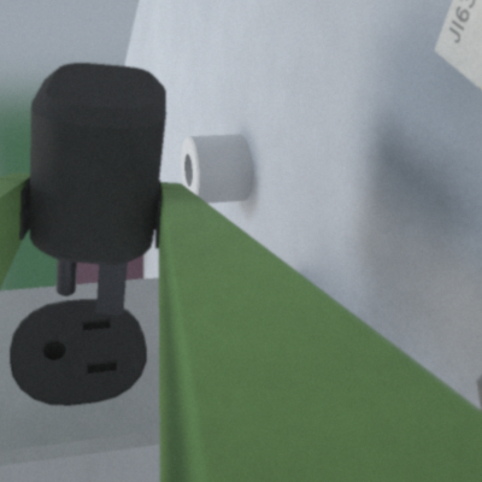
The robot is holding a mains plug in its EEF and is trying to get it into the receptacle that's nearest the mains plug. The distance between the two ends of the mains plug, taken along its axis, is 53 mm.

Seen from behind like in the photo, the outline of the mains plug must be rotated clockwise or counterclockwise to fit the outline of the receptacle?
counterclockwise
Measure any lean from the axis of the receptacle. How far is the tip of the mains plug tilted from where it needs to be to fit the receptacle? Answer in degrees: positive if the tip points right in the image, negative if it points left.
-2°
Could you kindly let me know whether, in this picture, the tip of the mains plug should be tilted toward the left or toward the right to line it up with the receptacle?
The tip should be tilted toward the right.
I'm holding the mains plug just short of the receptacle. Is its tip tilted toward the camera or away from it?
Toward the camera.
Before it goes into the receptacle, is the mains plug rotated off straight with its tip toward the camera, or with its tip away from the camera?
It's rotated with its tip toward the camera.
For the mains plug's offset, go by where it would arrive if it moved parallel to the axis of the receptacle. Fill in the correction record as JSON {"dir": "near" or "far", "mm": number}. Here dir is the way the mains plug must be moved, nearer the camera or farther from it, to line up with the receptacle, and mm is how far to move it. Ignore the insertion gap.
{"dir": "near", "mm": 3}
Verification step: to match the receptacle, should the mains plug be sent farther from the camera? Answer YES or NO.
NO
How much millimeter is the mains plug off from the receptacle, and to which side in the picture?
3 mm to the right
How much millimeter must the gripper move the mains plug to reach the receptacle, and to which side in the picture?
3 mm to the left
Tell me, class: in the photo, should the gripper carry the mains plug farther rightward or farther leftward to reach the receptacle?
It should carry it farther leftward.
